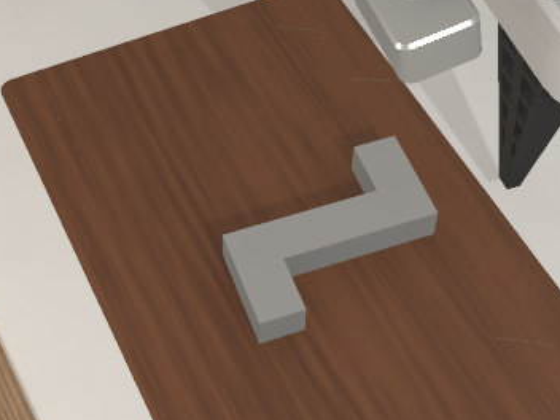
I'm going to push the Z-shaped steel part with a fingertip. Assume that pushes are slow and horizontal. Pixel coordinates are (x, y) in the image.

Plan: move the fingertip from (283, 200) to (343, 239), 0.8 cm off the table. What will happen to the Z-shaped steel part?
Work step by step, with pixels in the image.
In the image, it goes mostly right.
The center of mass is at (330, 234).
The push's line passes through the center of mass.
Pushing right, through the center of mass, slides it with almost no turn.
Answer: It slides along with almost no turn.
